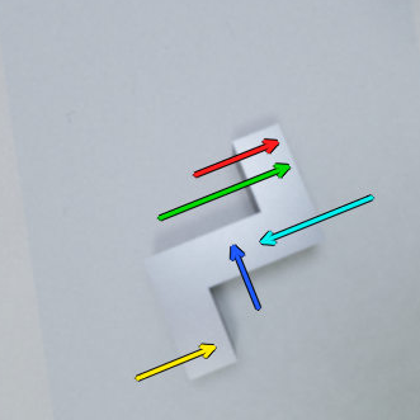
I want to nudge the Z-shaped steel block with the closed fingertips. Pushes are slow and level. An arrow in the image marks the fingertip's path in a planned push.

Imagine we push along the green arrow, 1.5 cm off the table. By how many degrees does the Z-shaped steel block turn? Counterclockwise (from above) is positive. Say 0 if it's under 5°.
-21
